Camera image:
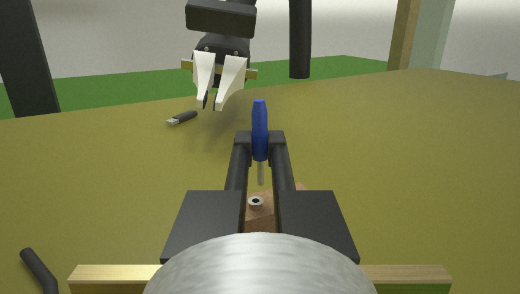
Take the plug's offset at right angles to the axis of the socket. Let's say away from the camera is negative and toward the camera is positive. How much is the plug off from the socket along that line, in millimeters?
-6 mm
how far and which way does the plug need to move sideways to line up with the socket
3 mm left
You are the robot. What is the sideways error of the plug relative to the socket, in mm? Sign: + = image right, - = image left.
+3 mm
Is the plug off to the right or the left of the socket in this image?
The right
